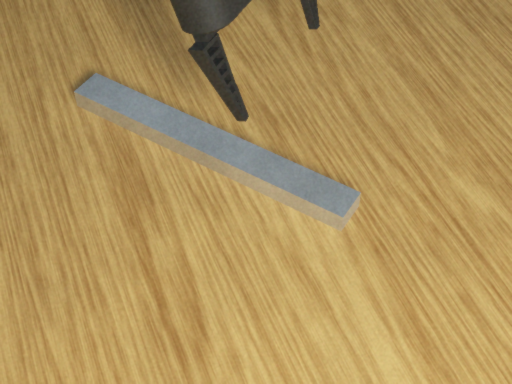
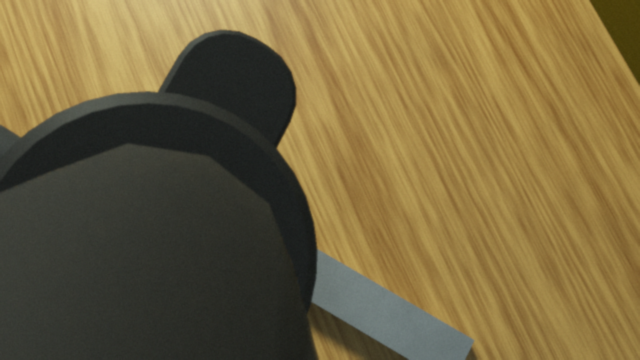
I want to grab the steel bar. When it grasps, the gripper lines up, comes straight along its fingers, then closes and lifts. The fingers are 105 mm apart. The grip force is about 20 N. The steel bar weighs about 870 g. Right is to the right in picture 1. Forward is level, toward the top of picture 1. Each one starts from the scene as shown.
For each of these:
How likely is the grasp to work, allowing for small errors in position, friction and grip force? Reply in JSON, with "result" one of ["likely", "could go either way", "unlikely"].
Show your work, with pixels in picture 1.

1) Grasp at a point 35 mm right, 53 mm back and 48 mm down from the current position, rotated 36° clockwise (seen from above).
Open fingertips: [263, 197] and [393, 149]
Their height above the table: 42 mm
Way in: clear.
Between the pads: nothing. They close 26 mm short of it.
Answer: {"result": "unlikely"}

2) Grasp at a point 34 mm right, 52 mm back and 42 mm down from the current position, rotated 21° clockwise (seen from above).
Open fingertips: [273, 203] and [380, 131]
Their height above the table: 48 mm
Way in: clear.
Between the pads: nothing. They close 33 mm short of it.
Answer: {"result": "unlikely"}

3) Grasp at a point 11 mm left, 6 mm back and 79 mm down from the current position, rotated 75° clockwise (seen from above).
Open fingertips: [198, 143] and [330, 166]
Their height above the table: 11 mm
Way in: a finger hits the steel bar at [194, 133].
Answer: {"result": "unlikely"}
